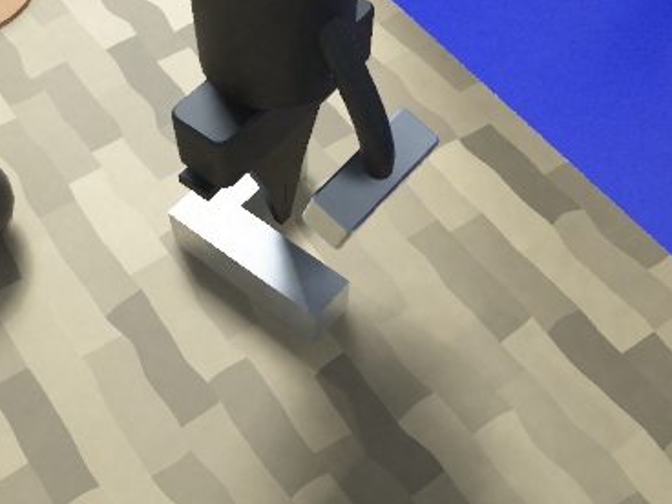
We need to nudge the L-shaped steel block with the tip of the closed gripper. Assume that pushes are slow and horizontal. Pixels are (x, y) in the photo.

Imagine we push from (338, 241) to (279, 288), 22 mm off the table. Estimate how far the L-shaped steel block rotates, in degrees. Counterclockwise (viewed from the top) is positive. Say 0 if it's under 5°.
-23
